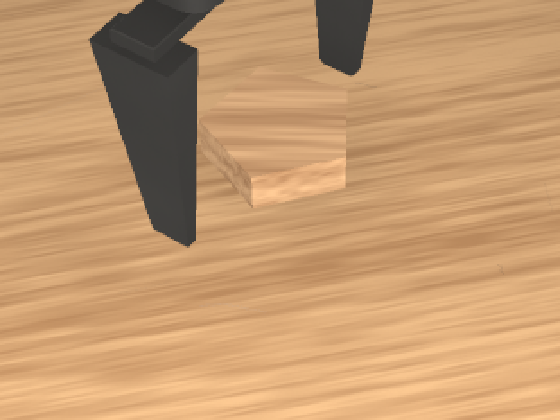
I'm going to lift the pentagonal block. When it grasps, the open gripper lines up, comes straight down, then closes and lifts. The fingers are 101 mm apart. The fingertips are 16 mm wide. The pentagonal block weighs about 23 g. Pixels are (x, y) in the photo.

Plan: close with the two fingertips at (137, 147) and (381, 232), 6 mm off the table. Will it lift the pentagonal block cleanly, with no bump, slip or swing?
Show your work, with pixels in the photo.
Way in: clear.
The fingers overlap it by 11 mm from their tips.
They meet a corner or a slope.
That's too steep for friction to hold.
Answer: No
